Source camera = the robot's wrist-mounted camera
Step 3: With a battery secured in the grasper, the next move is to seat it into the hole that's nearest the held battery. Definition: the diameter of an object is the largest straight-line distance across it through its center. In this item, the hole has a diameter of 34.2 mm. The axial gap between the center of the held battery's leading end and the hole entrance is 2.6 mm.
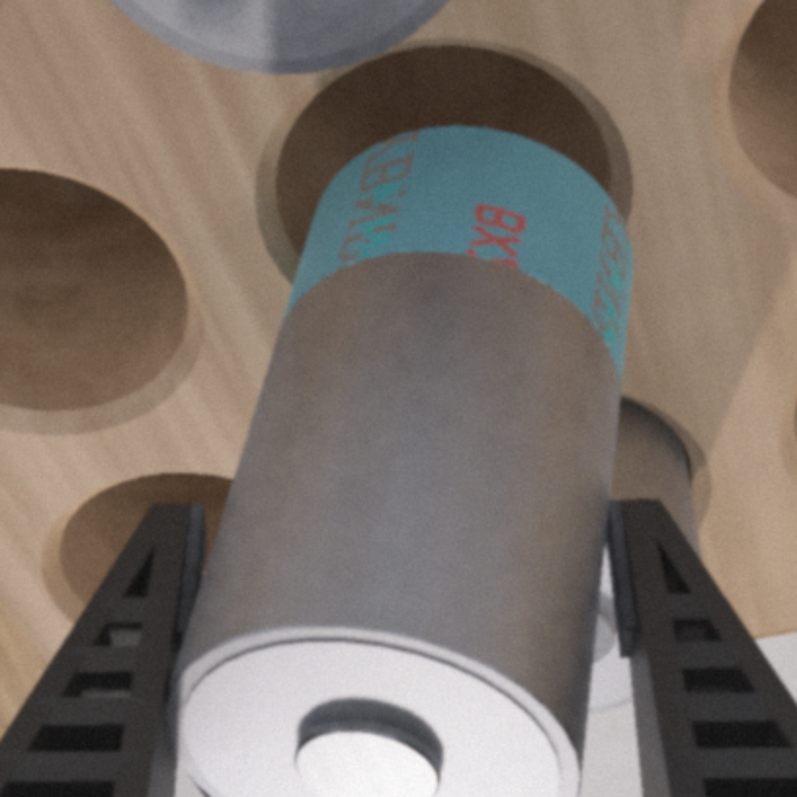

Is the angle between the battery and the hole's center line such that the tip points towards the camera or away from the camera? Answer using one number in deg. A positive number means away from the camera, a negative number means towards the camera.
-0.5

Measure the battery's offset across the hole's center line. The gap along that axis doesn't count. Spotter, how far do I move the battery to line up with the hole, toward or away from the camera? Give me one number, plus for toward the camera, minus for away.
+5.2 mm

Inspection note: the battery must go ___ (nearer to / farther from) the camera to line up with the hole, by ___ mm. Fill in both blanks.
Nearer to, 5.2 mm

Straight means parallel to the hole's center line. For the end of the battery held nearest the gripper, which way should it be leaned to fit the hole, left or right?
right

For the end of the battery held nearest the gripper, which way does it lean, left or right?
left

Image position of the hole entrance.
[443, 203]

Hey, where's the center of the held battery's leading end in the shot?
[470, 258]

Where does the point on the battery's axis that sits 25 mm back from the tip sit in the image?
[435, 432]

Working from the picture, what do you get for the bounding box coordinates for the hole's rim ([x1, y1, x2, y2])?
[274, 57, 612, 330]

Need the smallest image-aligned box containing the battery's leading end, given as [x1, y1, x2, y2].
[312, 124, 633, 376]

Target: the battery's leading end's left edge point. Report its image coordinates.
[313, 250]

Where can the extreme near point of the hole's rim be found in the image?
[435, 57]

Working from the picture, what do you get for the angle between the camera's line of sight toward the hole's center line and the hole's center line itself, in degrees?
37.1

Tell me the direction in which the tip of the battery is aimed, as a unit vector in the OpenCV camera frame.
[0.17, -0.73, 0.67]

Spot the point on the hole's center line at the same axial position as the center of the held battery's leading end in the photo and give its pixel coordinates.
[443, 219]

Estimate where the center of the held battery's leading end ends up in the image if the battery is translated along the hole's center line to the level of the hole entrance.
[469, 242]
